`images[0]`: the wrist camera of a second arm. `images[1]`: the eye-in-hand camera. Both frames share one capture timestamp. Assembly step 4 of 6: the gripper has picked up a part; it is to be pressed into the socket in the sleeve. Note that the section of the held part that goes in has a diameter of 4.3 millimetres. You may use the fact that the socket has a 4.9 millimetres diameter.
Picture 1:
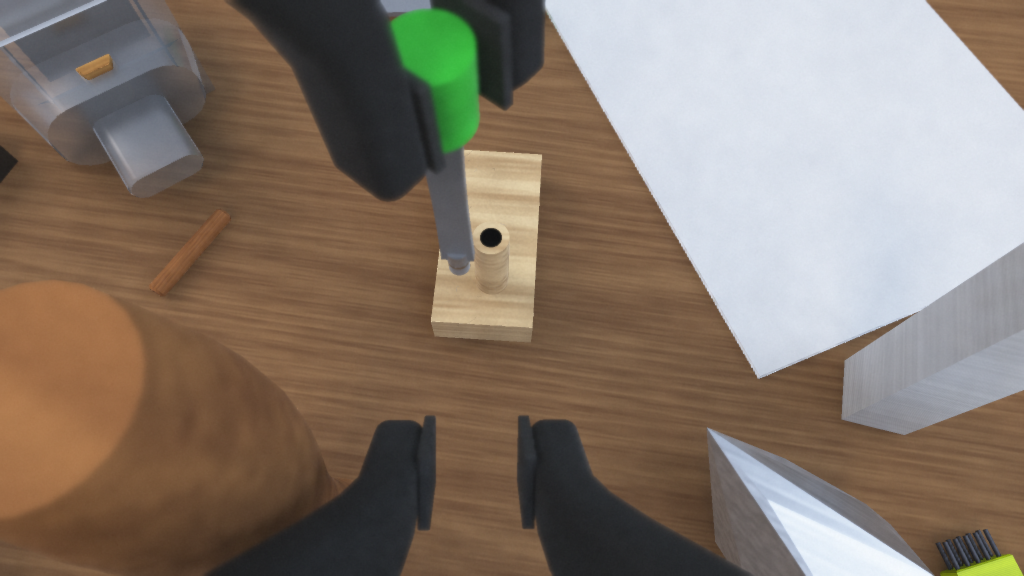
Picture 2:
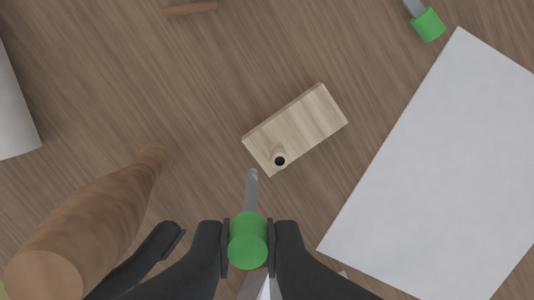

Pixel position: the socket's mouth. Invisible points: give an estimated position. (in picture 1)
(490, 237)
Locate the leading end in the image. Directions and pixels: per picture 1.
(459, 266)
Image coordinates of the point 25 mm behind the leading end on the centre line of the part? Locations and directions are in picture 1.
(450, 205)
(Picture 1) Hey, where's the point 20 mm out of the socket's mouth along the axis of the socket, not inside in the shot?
(489, 187)
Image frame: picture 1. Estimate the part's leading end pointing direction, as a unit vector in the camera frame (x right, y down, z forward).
[-0.01, 0.37, 0.93]
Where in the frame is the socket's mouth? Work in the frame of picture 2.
(279, 161)
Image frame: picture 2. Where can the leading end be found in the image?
(252, 172)
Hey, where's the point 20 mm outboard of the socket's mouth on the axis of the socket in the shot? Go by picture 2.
(283, 175)
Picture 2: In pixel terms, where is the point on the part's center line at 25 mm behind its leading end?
(251, 196)
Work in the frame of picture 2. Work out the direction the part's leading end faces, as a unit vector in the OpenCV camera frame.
[-0.01, -0.29, 0.96]
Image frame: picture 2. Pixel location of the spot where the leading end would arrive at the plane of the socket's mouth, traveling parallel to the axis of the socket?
(252, 166)
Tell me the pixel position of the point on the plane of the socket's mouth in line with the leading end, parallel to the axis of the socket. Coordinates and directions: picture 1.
(462, 284)
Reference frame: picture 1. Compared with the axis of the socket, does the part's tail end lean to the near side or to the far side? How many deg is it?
Near side, 2 degrees
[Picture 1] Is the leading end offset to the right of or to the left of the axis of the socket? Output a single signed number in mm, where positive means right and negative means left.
-7
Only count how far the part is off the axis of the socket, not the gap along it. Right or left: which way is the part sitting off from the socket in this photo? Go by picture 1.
left
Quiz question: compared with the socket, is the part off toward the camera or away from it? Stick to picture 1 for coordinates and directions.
Toward it
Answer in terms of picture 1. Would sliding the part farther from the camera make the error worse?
No
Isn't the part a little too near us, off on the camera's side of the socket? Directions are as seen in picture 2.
No
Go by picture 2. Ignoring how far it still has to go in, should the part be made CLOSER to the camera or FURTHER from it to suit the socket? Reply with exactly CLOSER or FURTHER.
CLOSER
